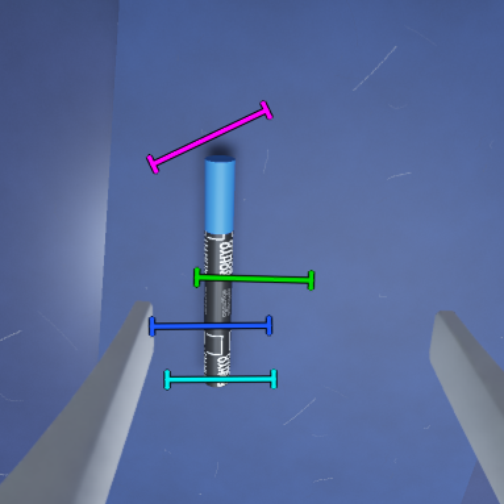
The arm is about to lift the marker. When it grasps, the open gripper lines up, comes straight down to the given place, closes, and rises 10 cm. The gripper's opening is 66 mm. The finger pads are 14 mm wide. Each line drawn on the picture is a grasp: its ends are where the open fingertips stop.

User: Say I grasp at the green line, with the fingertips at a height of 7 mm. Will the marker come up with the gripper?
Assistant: Yes
